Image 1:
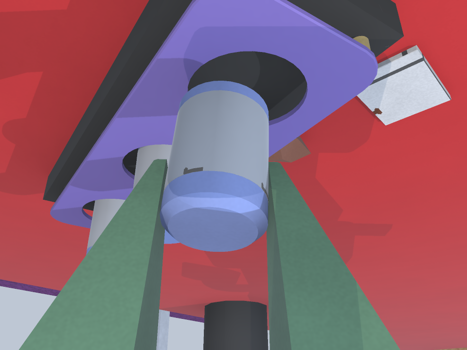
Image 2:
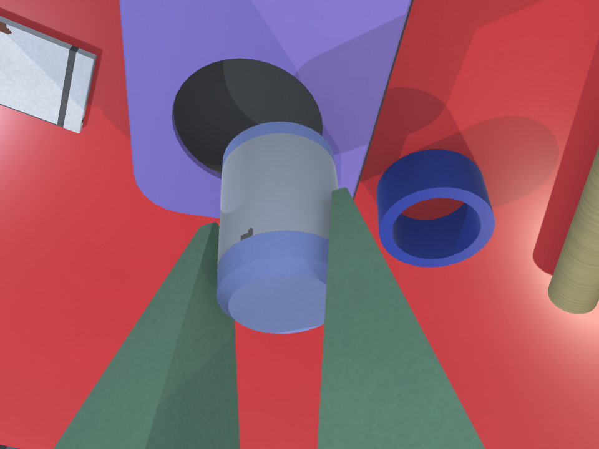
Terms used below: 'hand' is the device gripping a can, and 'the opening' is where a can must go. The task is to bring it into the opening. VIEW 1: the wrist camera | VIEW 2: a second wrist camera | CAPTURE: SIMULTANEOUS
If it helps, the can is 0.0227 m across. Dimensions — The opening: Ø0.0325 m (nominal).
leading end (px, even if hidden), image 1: [224, 109]
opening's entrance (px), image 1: [247, 94]
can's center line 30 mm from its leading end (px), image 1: [214, 209]
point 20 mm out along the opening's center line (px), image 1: [248, 157]
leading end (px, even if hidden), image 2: [278, 157]
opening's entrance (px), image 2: [247, 128]
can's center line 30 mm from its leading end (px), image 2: [283, 280]
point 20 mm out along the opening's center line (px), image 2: [234, 188]
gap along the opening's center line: 8.4 mm
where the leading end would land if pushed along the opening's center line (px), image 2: [281, 134]
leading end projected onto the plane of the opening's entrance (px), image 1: [224, 84]
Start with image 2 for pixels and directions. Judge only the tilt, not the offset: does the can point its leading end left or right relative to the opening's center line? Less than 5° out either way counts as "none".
left
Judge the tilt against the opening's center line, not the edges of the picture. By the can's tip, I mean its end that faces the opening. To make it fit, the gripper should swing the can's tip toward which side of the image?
Right
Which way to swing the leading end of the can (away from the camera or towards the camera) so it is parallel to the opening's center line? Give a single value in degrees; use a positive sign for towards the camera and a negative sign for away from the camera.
-5
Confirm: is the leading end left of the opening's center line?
no
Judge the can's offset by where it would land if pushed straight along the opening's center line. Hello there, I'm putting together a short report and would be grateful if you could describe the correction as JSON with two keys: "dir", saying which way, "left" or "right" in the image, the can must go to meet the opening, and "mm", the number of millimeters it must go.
{"dir": "left", "mm": 7.5}
